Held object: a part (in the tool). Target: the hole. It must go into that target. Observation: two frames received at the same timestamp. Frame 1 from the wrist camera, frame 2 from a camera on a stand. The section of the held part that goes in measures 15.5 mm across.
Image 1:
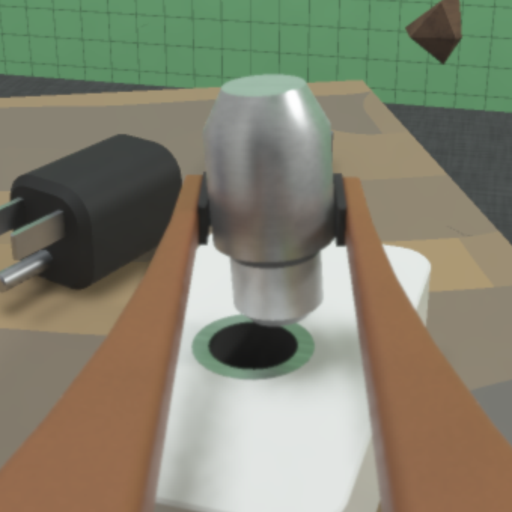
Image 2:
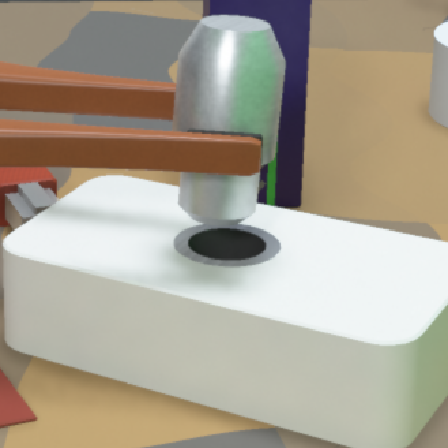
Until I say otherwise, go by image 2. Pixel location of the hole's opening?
[226, 244]
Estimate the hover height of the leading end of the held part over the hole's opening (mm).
8 mm
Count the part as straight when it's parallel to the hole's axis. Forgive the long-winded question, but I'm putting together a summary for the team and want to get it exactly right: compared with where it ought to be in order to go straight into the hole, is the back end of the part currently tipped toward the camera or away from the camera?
Away
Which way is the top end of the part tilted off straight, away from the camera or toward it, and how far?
Away from the camera, 4 degrees
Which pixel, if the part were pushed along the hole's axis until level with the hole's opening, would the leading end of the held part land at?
[214, 252]
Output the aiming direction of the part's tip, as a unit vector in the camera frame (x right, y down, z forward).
[-0.03, 0.95, 0.32]
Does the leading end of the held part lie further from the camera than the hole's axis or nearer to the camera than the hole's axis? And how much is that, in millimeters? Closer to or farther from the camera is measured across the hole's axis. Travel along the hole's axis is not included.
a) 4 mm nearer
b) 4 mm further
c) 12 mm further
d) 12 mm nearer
a
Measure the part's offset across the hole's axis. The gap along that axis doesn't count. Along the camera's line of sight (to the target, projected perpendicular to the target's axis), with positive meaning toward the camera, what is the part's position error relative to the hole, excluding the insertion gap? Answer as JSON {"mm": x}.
{"mm": 4}
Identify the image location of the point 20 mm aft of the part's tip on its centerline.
[225, 122]
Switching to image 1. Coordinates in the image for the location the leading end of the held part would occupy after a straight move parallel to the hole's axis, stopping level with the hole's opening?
[279, 350]
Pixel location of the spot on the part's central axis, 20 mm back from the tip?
[271, 203]
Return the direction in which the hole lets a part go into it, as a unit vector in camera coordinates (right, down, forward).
[-0.02, 0.91, 0.41]
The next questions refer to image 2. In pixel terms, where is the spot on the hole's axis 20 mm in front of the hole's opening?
[229, 154]
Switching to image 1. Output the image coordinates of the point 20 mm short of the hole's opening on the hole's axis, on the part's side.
[253, 244]
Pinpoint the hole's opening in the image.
[253, 344]
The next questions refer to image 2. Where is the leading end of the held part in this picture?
[215, 216]
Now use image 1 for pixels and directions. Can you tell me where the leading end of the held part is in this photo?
[279, 311]
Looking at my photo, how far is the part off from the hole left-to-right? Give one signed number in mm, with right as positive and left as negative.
+5 mm
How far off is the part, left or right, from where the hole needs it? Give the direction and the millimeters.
5 mm right
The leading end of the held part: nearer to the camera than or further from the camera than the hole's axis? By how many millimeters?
nearer, 2 mm
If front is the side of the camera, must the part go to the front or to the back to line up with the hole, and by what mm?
To the back, 2 mm.
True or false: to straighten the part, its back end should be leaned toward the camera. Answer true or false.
true
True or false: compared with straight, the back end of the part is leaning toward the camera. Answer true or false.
false
